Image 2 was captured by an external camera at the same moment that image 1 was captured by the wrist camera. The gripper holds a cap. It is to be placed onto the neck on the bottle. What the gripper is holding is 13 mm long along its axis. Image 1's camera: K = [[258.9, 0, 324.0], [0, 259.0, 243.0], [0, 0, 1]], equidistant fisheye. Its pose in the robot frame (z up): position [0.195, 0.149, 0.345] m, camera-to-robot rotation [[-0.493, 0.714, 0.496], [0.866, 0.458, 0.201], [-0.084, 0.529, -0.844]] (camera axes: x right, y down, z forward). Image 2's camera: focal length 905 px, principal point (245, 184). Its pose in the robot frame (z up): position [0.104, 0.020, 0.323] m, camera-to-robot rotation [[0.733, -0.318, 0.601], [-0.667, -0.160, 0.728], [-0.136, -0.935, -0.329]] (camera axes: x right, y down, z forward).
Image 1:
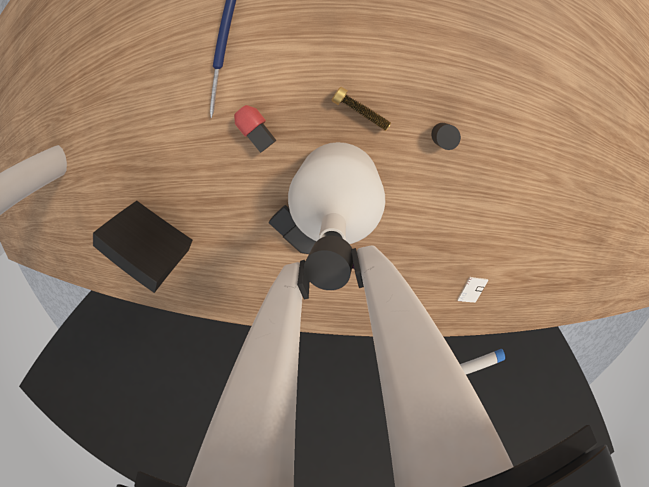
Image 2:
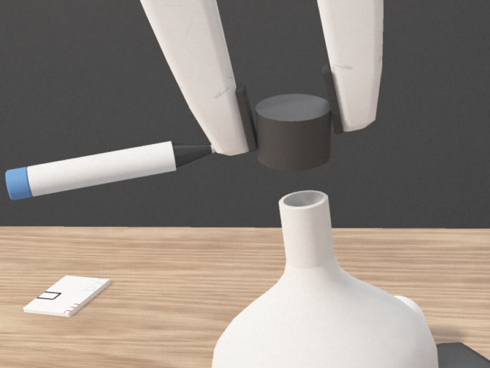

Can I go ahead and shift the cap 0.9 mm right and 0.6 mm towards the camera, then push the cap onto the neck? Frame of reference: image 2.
No. Swing the cap's rear end 5° left and 6° away from the camera, pivoting on its leading end. Then make that move, and guide it straight on.
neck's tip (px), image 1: (332, 240)
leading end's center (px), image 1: (332, 254)
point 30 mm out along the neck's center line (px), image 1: (327, 282)
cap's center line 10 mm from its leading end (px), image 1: (328, 267)
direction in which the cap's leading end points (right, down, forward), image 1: [0.21, -0.45, 0.87]
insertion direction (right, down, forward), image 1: [0.08, -0.53, 0.84]
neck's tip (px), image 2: (303, 199)
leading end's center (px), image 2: (294, 156)
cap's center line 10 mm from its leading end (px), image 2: (293, 118)
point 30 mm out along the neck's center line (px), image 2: (289, 83)
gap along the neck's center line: 11.3 mm
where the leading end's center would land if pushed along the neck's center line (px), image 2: (299, 198)
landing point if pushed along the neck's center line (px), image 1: (334, 240)

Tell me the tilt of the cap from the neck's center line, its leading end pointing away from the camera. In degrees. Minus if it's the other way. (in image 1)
4
